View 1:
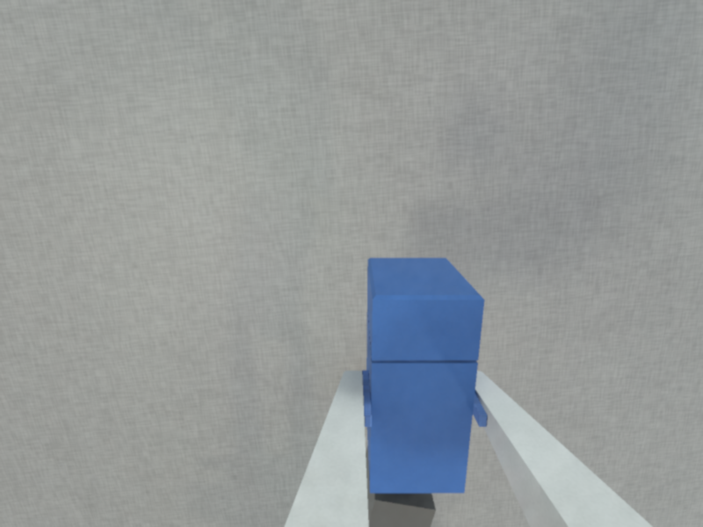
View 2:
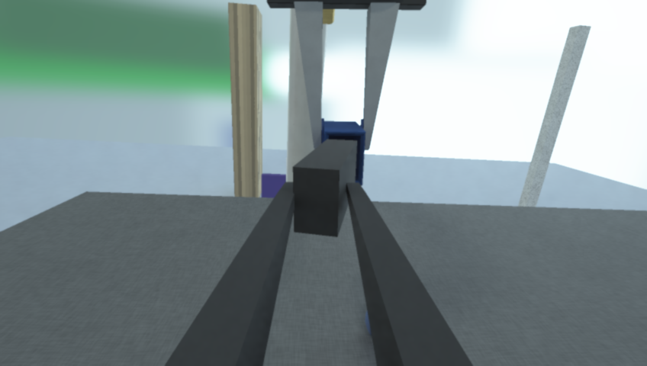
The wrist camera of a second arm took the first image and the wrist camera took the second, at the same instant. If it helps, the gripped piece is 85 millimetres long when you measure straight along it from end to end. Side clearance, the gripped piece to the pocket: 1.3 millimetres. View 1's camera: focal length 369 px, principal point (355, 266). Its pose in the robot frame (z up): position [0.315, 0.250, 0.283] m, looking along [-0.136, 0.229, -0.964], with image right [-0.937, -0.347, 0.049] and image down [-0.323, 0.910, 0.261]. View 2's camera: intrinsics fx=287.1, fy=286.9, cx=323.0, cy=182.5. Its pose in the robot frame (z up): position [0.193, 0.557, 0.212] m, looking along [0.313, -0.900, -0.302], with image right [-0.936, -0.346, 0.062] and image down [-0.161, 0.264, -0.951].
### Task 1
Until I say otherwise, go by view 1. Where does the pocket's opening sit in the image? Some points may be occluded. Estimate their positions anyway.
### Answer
(408, 445)
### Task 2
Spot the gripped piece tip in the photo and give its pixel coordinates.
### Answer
(399, 467)
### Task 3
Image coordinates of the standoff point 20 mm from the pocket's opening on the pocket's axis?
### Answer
(406, 485)
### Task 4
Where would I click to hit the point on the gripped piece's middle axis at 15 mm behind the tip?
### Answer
(391, 496)
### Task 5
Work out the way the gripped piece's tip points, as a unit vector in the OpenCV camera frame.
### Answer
[0.20, -0.94, -0.26]
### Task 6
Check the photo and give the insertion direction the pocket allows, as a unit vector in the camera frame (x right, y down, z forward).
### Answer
[0.00, -0.96, -0.28]
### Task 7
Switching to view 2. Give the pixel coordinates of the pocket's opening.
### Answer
(344, 159)
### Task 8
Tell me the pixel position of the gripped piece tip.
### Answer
(341, 162)
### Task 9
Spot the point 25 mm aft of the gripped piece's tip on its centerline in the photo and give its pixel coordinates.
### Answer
(335, 170)
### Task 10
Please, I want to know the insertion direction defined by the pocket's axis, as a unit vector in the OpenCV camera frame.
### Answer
[0.00, -0.32, 0.95]
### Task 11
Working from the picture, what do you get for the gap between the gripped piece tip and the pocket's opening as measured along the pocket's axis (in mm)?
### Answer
10.5 mm
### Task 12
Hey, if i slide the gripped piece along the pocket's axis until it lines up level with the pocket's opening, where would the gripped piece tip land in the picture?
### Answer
(340, 159)
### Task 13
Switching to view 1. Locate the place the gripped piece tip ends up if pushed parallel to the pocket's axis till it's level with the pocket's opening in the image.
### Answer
(400, 445)
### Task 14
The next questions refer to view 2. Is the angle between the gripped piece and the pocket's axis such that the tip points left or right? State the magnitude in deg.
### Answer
Right, 11.8°
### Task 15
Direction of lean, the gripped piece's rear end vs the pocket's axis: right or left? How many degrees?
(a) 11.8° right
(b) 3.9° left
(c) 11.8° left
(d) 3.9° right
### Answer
c
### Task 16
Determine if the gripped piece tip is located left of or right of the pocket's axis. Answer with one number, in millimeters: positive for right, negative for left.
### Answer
-2.9
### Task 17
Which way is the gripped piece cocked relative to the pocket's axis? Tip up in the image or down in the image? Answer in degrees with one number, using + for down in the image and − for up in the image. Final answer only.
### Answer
1.1
